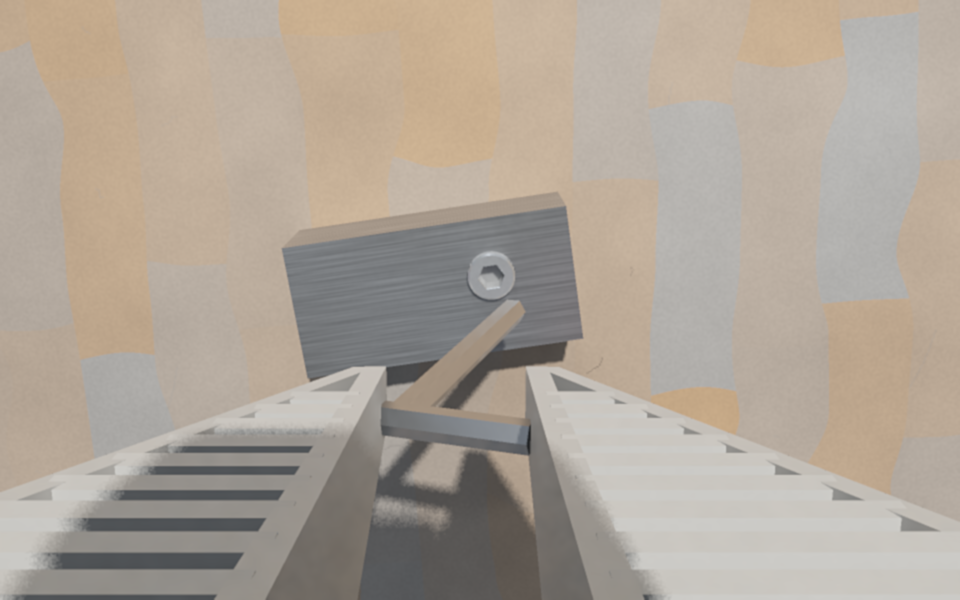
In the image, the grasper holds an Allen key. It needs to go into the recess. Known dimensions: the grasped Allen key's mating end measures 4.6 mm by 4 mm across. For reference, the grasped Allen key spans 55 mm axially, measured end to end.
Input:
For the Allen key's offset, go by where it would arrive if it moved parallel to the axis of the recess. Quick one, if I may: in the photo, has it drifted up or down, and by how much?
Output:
Down, 1.2 mm
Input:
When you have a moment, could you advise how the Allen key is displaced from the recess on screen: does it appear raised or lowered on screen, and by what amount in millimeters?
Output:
Lowered, 1.2 mm
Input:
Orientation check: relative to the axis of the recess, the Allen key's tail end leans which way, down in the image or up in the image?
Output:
Down
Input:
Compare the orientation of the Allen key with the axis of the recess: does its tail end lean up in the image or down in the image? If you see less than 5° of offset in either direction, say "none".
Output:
none
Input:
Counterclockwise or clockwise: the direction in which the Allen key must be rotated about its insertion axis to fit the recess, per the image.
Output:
counterclockwise
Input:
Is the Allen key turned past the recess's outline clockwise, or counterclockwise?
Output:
clockwise
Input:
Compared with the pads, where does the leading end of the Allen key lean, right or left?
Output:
Right
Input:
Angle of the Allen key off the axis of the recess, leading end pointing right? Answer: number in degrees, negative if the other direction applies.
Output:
19
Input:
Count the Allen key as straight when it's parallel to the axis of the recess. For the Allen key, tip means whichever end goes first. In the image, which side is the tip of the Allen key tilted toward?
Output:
Right
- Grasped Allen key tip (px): (513, 310)
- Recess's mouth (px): (491, 276)
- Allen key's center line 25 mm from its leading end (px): (467, 354)
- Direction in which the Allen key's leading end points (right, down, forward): [0.33, -0.26, 0.91]
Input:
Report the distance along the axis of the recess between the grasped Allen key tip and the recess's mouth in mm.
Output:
Unclear when looking along the axis: about 16 to 37 mm. A look from the side would settle it.
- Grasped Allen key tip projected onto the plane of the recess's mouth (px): (509, 282)
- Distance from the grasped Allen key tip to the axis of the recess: 3.8 mm
